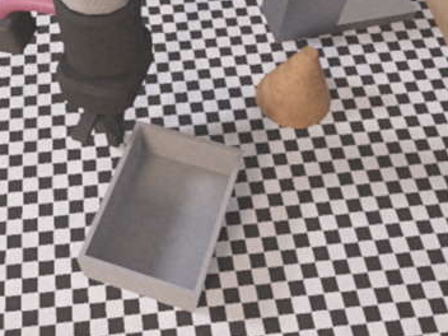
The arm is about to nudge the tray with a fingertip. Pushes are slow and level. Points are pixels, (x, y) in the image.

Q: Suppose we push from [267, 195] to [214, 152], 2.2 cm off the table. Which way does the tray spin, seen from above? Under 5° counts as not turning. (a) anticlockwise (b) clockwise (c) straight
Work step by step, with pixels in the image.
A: In the image, it goes mostly left.
The center of mass is at [164, 215].
The push's line passes above the center of mass.
Pushing left, above the center of mass, turns it counterclockwise.
Answer: a
